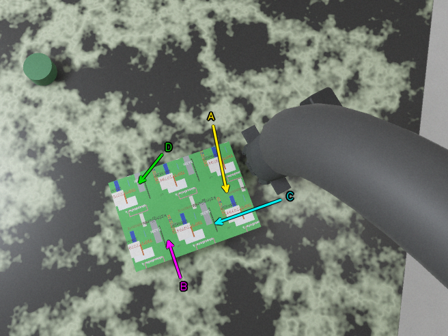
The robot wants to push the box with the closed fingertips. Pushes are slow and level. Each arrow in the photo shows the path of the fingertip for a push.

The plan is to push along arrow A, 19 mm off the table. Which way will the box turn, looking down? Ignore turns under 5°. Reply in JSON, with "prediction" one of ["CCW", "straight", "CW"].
{"prediction": "CW"}
